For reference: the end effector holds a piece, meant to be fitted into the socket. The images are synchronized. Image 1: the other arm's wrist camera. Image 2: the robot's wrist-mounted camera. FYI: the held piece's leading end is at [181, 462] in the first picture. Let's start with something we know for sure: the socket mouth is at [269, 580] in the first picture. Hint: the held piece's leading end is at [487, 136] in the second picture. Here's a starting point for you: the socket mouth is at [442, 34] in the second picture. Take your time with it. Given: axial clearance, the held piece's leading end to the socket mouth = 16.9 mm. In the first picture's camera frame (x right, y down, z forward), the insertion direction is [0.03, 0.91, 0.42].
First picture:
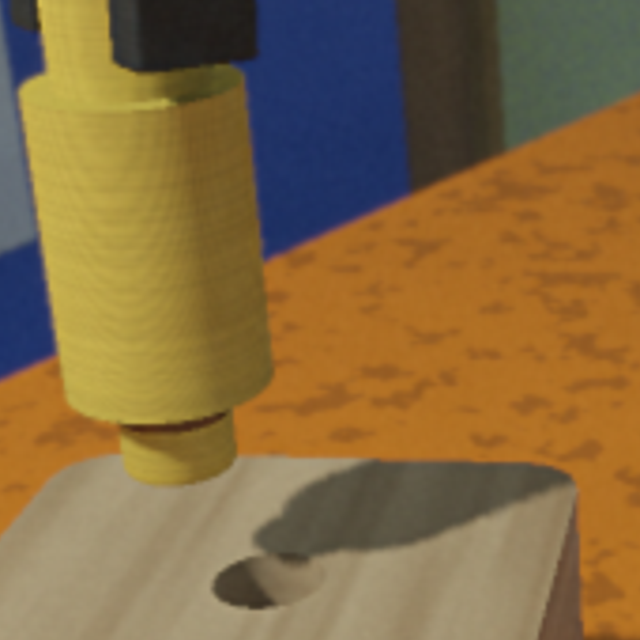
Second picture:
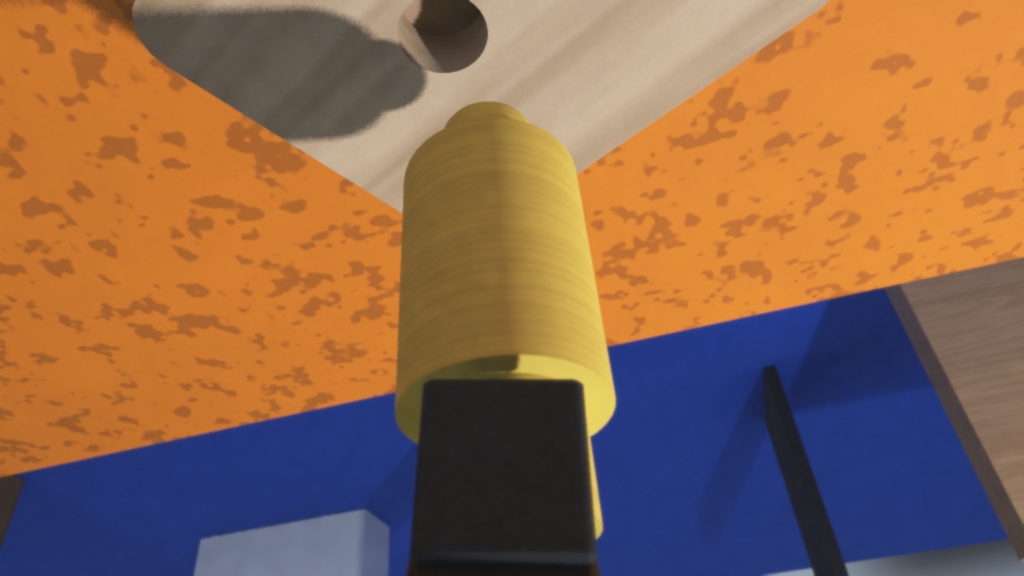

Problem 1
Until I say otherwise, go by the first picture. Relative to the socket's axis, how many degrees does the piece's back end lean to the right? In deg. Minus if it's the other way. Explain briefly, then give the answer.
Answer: Tip at [181, 462]
50 mm back along its center line: [133, 85]
If it were straight, that would be at [128, 86]
The difference has a component of 5.2 px to the right
At about 8.58 px/mm, that's 5.2 / 8.58 = 0.6 mm
Its back end leans asin(0.6 / 50) = 1° that way, so its tip points to the left
=> 1

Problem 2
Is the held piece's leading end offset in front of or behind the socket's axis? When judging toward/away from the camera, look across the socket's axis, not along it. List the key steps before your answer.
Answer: The first picture: tip at [181, 462], socket at [269, 580]
The second picture: tip at [487, 136], socket at [442, 34]
Let g be the gap along the axis, d the offset away from the first picture's camera, and s the offset to the right in the first picture
s ≈ -9.3 mm
In the first picture it looks 16.7 mm out along the axis: 0.88 g + 0.48 d + 0.01 s = 16.7
In the second picture it looks 15.6 mm out along the axis: 0.54 g + 0.76 d - 0.35 s = 15.6
Solving: g = 16.7 mm, d = 4.4 mm
=> Behind

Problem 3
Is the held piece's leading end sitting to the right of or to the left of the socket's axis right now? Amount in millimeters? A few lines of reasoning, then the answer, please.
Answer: Tip at [181, 462], socket at [269, 580]
Gap along the axis ≈ 16.9 mm
Pushed straight in, it lands at [197, 575]
Its miss has a component of 70.5 px to the left
Scale that way ≈ 7.6 px/mm
Offset = 70.5 / 7.6 = 9.3 mm
=> Left, 9.3 mm

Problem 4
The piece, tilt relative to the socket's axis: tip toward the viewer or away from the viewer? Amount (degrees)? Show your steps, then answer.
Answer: Tip at [181, 462]
50 mm back along its center line: [133, 85]
If it were straight, that would be at [128, 86]
The difference has a component of 0.1 px away from the viewer
At about 2.01 px/mm, that's 0.1 / 2.01 = 0.0 mm
Its back end leans asin(0.0 / 50) = 0° that way
=> 0°

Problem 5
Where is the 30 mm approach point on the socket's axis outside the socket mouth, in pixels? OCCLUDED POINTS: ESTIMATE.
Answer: [243, 373]

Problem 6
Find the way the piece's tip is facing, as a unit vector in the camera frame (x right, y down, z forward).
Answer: [0.02, 0.91, 0.42]

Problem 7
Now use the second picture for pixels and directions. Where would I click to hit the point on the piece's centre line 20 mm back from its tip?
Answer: [493, 227]

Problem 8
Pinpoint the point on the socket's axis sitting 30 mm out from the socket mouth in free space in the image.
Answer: [446, 156]

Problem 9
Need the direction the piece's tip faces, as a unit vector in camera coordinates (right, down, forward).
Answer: [-0.06, -0.79, 0.61]

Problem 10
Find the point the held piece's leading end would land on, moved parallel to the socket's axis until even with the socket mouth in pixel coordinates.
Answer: [482, 73]

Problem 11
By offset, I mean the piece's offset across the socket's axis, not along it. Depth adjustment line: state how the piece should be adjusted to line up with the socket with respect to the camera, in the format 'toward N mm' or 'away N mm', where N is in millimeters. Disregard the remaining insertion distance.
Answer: toward 7.9 mm
